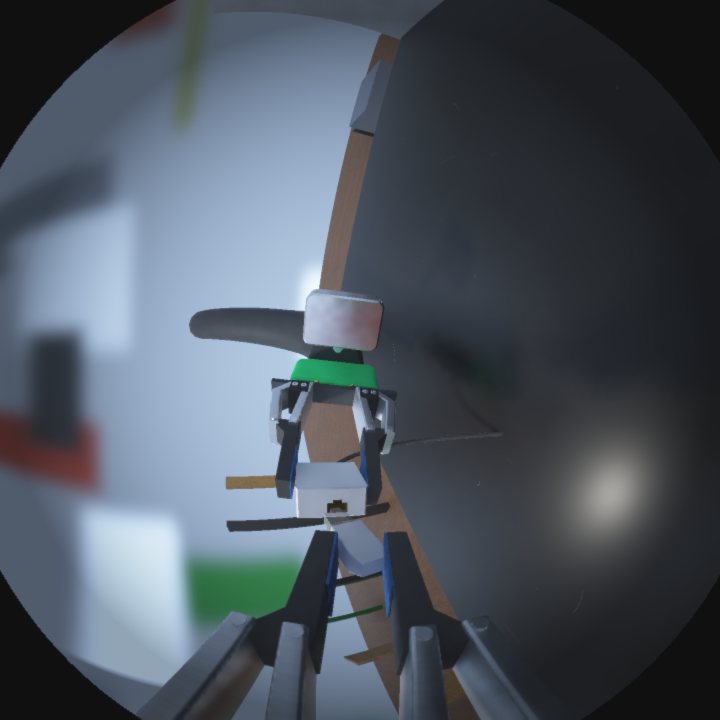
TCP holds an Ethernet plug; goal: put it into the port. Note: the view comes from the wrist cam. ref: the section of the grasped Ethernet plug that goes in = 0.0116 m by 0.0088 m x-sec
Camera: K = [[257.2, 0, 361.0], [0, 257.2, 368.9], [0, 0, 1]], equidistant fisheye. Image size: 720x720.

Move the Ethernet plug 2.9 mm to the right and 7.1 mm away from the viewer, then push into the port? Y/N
No. Tilt the Ethernet plug's rear end 13.1° to the left and 4.1° toward the viewer, pivoting on its tip. Then make that move, and slide it straight in.
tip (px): (334, 516)
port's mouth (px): (337, 507)
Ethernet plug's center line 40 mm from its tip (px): (371, 565)
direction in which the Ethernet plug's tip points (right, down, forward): [-0.45, -0.05, 0.89]
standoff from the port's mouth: 18.4 mm
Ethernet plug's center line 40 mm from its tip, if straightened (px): (348, 568)
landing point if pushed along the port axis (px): (329, 499)
